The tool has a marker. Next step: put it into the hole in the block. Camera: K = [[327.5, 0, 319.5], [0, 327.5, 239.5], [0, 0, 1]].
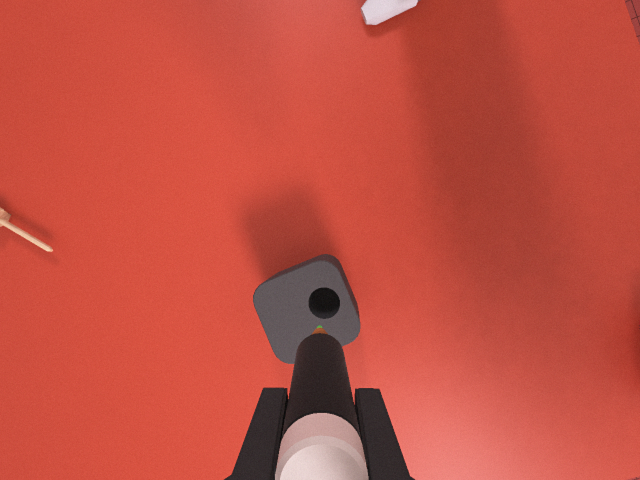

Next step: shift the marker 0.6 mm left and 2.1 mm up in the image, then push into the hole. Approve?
Not yet. Swing the marker's tail end 5° left, pivoting on its leading end. Then make that move, and push it straight in.
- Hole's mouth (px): (324, 303)
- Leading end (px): (319, 327)
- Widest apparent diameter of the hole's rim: 32 px
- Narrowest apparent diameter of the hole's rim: 31 px
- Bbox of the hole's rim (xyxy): [308, 287, 340, 318]
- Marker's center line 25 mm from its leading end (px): (319, 346)
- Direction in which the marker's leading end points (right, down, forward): [-0.01, -0.05, 1.00]
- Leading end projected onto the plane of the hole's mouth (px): (325, 306)
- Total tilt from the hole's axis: 5°
